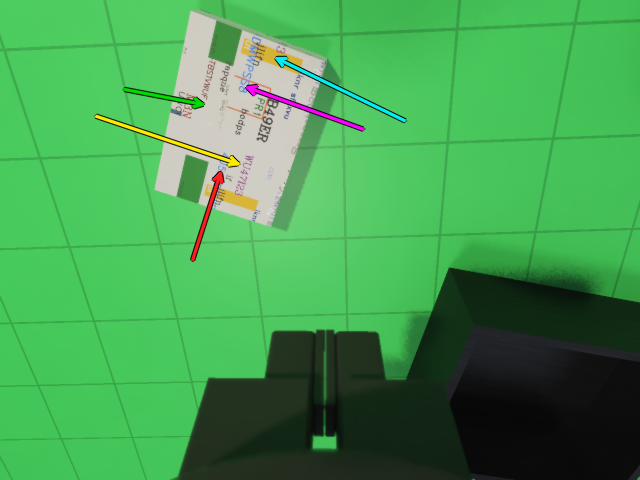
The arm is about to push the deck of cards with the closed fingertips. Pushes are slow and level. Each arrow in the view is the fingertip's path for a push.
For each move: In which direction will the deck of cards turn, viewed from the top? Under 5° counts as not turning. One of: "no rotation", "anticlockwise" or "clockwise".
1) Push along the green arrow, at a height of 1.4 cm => clockwise
